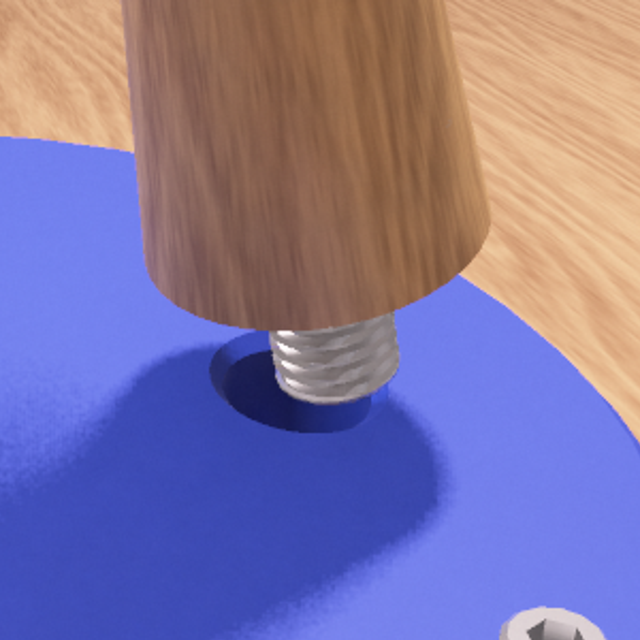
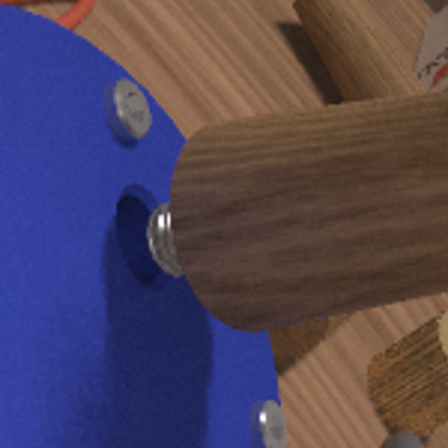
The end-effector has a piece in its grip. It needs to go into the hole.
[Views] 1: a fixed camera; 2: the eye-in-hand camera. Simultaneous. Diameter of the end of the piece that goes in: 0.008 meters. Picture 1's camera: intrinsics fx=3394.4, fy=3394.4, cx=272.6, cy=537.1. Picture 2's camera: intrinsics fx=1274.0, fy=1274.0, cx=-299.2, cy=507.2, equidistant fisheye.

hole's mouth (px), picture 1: [299, 379]
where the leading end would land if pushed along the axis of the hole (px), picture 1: [335, 392]

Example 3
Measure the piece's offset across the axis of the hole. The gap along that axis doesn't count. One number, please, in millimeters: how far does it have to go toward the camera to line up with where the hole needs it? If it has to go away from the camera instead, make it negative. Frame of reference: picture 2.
+2.3 mm

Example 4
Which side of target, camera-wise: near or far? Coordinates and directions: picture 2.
Far.
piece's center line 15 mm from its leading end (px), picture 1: [306, 164]
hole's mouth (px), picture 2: [145, 237]
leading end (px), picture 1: [338, 370]

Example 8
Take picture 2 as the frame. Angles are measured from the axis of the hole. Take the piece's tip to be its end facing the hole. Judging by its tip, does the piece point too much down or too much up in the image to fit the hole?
up

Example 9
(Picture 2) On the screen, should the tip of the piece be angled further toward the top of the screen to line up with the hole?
No
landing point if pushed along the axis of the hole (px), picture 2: [158, 242]
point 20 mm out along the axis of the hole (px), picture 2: [318, 197]
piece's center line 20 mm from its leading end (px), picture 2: [319, 212]

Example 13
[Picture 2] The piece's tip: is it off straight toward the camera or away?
Away, by 15°.
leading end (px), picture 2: [171, 239]
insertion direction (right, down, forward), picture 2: [-0.61, 0.07, 0.79]
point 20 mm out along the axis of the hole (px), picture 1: [344, 102]

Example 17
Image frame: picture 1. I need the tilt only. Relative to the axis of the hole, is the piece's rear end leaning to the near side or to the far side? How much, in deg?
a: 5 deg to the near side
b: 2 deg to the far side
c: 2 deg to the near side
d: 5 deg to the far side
c

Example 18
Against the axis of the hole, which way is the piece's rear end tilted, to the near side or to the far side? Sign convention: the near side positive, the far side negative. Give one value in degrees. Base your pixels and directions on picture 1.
+2
